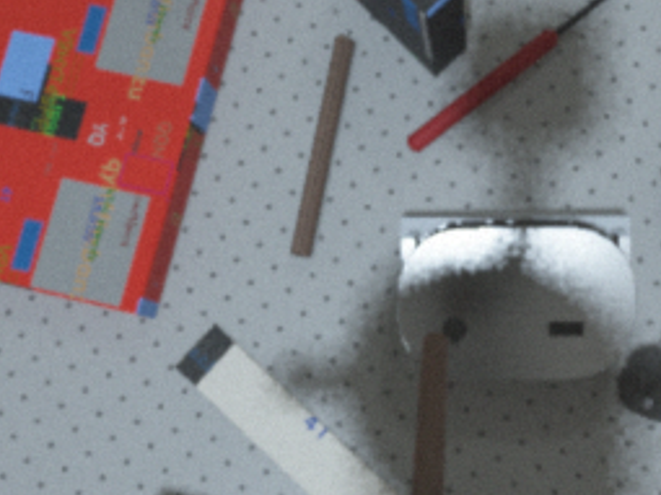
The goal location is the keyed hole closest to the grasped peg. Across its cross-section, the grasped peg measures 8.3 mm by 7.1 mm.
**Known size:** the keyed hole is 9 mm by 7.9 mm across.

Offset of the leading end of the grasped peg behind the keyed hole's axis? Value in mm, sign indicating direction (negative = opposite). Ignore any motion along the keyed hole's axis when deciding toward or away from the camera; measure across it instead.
-2.3

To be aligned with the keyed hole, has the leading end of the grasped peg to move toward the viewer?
No

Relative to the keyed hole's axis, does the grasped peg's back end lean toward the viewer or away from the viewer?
Away

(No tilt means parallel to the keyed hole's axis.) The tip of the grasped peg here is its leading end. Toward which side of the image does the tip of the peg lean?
Left

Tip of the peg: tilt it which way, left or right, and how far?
6.1° to the right

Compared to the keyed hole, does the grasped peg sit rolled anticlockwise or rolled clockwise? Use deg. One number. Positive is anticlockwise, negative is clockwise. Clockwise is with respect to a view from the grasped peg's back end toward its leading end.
-0.7
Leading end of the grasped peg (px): [435, 342]
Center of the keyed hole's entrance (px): [454, 329]
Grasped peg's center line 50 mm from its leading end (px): [428, 471]
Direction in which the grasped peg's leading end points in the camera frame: [0.00, -0.53, 0.85]

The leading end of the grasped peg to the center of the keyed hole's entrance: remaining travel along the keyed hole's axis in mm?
Can't tell exactly from this far: roughly 4 to 29 mm. A closer look would help.
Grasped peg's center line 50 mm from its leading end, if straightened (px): [418, 407]
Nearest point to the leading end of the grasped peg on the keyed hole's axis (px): [449, 353]
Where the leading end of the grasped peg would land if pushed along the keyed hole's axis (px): [441, 319]
